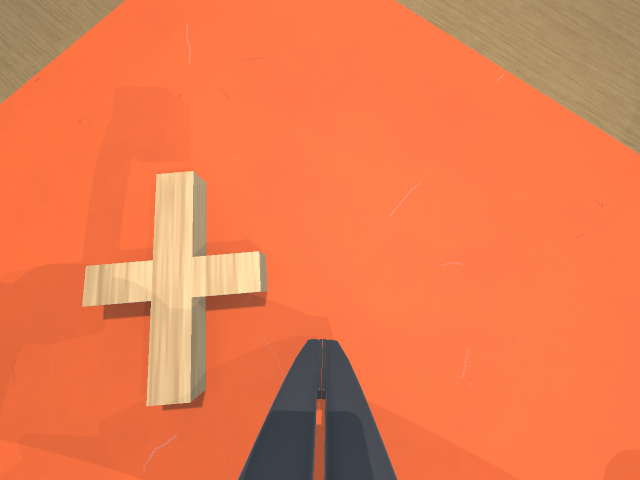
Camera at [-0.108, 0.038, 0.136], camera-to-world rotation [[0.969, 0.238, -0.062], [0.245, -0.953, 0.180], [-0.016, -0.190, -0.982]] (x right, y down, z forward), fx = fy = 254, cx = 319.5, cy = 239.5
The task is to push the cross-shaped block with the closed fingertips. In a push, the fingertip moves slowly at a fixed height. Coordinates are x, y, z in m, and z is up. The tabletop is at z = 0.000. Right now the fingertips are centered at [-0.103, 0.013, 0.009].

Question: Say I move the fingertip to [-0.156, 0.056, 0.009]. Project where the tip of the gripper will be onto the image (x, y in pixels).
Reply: [242, 231]

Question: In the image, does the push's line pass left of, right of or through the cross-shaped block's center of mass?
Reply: Right of it

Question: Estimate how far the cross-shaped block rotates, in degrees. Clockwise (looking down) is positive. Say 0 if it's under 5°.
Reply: -29
